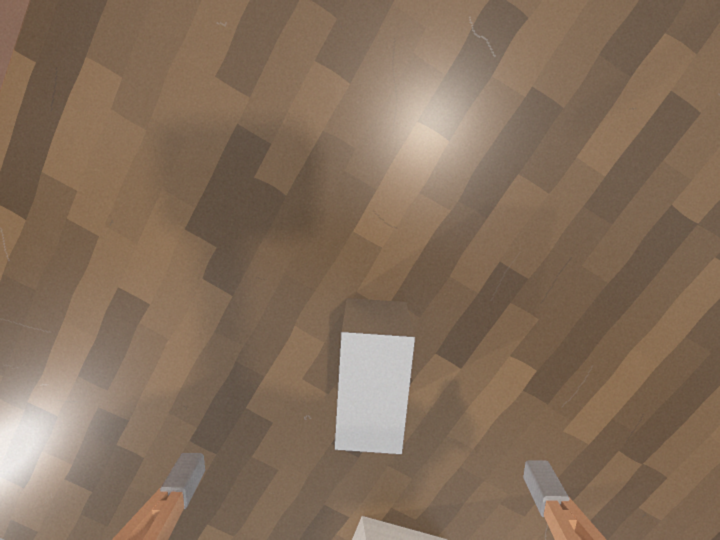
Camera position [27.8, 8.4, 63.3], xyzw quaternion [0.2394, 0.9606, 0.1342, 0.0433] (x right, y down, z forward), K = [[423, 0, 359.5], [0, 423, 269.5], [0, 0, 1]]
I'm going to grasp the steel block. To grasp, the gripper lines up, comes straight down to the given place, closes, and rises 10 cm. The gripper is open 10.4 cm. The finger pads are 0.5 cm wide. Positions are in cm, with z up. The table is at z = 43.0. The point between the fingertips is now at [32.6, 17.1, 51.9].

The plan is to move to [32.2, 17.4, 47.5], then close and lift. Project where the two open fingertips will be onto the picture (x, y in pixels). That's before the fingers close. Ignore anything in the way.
[255, 389] and [499, 394]

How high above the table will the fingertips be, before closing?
4.5 cm

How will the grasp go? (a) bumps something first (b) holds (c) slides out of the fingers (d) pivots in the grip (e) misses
e
